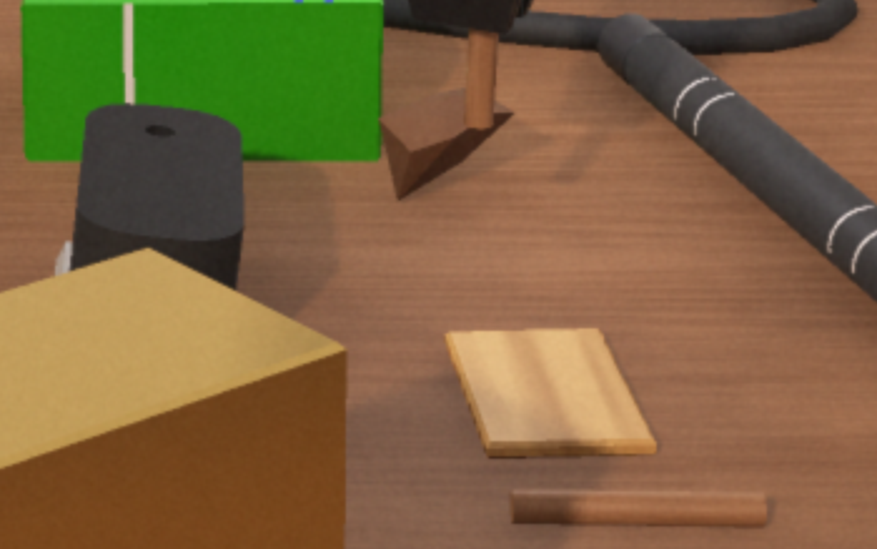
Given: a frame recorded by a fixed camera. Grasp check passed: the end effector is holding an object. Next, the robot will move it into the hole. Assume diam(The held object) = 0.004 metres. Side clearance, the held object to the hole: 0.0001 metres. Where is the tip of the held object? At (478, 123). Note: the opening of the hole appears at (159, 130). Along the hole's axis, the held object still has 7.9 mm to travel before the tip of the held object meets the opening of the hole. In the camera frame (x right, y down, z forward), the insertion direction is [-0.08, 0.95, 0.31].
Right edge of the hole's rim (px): (175, 133)
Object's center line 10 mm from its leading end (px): (482, 54)
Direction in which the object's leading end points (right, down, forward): [0.00, 0.96, 0.29]
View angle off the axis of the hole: 70°
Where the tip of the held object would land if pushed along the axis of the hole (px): (470, 176)
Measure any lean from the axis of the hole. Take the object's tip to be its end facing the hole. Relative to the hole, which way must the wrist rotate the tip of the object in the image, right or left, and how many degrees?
Left, 5 degrees
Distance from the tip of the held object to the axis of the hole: 43.6 mm
